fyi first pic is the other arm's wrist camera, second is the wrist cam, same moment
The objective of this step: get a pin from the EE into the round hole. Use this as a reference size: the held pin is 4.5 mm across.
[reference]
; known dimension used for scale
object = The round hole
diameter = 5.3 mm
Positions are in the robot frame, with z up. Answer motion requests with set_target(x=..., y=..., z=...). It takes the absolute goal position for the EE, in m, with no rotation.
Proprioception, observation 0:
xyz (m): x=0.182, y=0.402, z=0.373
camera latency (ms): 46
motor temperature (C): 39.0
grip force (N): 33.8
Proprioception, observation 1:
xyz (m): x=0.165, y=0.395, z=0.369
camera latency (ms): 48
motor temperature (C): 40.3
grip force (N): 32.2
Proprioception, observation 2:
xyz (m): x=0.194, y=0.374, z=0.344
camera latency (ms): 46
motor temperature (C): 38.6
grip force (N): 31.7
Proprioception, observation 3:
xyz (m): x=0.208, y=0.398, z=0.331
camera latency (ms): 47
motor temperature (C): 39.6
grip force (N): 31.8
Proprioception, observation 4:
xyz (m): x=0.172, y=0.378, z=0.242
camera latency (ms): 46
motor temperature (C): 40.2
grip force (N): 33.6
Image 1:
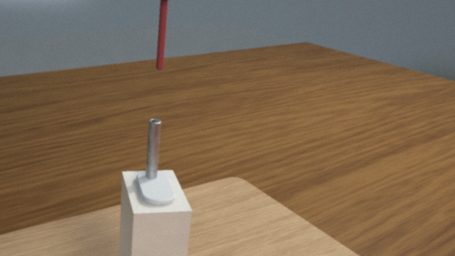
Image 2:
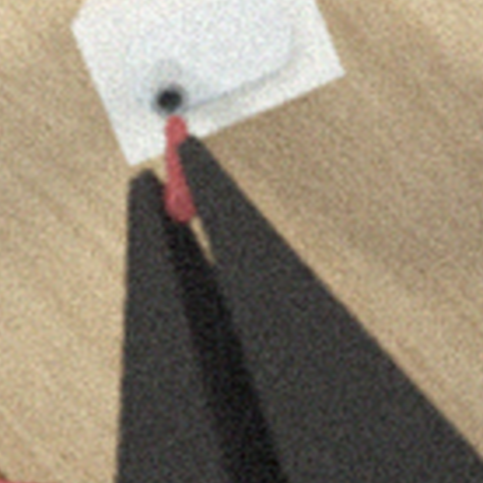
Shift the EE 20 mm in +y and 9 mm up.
set_target(x=0.172, y=0.398, z=0.251)
